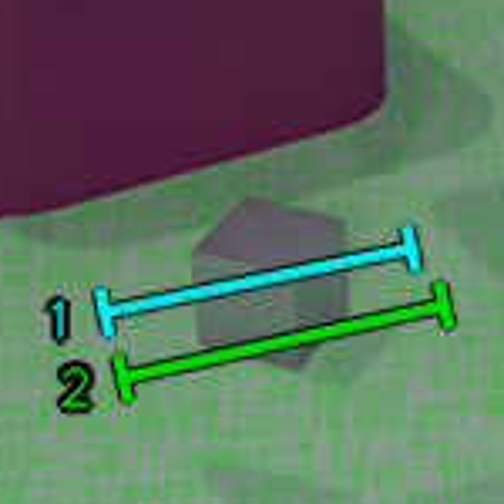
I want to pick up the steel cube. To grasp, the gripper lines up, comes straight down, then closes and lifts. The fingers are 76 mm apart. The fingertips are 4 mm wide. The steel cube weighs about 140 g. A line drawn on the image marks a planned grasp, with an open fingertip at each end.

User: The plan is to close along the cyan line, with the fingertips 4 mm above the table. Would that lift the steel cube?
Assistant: No
